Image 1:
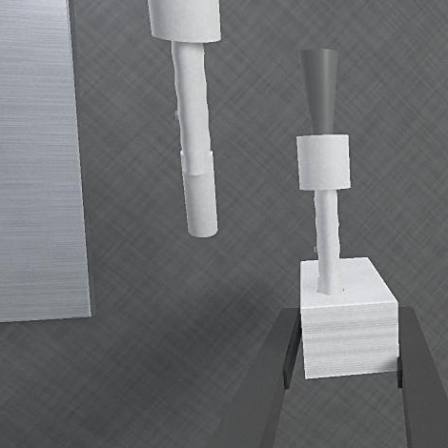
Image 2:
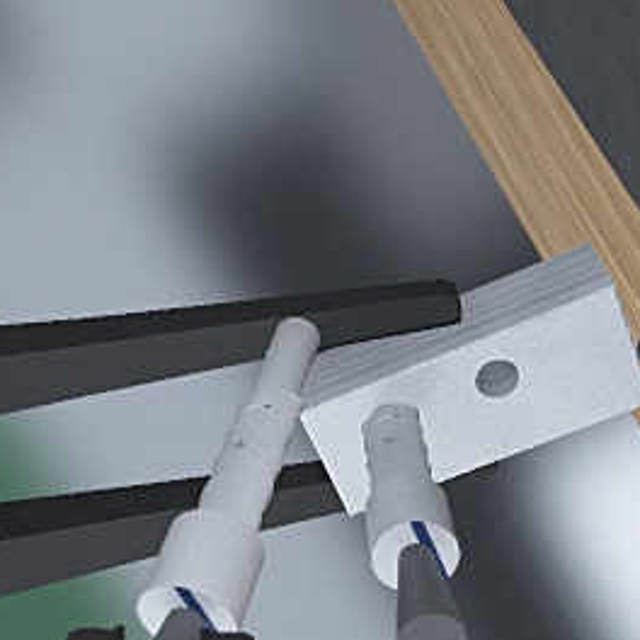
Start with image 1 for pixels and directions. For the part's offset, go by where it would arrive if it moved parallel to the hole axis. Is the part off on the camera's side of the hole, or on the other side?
the camera's side
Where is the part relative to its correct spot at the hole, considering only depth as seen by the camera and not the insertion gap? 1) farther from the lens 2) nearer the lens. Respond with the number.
2
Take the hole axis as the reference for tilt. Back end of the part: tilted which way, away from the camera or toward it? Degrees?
Toward the camera, 20°
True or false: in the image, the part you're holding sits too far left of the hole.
True
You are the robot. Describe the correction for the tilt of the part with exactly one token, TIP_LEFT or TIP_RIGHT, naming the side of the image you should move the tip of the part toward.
TIP_RIGHT
